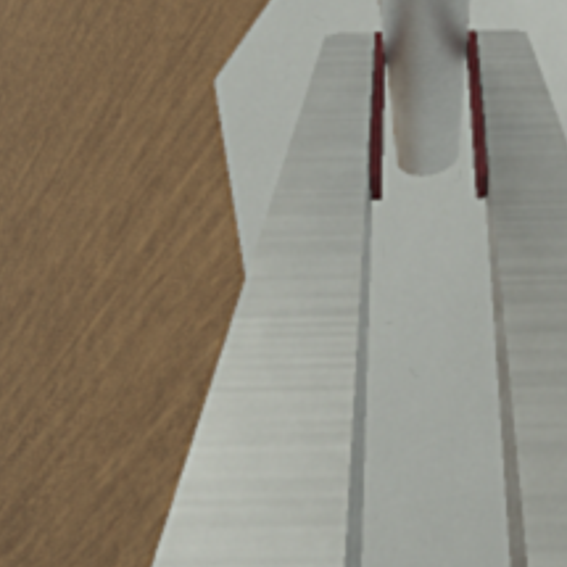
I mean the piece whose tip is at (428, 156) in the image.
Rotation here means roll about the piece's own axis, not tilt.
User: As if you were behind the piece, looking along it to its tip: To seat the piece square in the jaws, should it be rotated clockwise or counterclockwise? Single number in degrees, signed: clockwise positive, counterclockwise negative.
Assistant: 13
